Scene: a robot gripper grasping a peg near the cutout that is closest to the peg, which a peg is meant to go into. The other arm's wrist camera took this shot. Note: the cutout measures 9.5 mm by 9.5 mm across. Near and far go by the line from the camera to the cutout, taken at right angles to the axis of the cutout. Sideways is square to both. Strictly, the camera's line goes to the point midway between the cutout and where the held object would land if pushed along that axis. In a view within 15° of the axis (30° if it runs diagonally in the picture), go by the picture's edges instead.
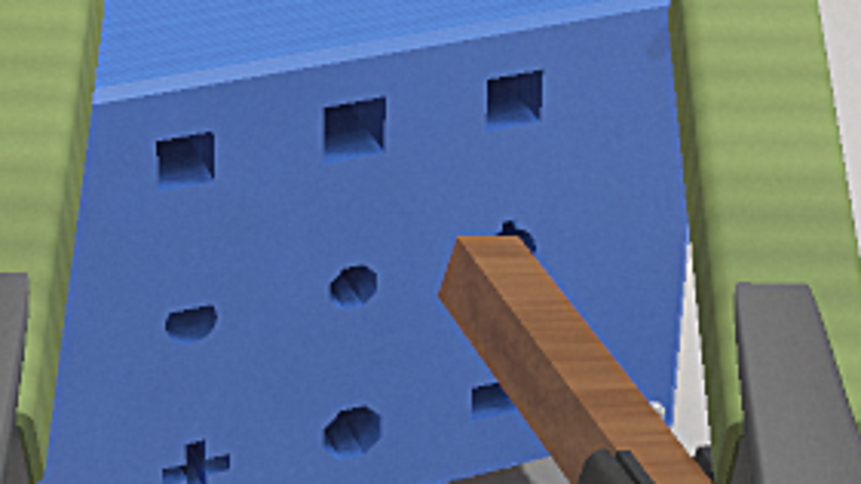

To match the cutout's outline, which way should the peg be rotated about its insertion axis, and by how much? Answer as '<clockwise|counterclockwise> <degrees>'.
counterclockwise 15

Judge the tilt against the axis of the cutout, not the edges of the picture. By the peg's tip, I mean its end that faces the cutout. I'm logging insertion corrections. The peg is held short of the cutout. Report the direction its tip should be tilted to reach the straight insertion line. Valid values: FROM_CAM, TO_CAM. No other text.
FROM_CAM

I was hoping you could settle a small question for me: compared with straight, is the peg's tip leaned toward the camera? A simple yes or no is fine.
Yes

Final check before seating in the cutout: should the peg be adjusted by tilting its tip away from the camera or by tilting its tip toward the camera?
It should be adjusted by tilting its tip 5° away from the camera.

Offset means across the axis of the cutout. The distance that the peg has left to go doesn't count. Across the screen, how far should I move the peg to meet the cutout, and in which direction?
2.4 mm to the left

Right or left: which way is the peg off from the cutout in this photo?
It's off to the right.
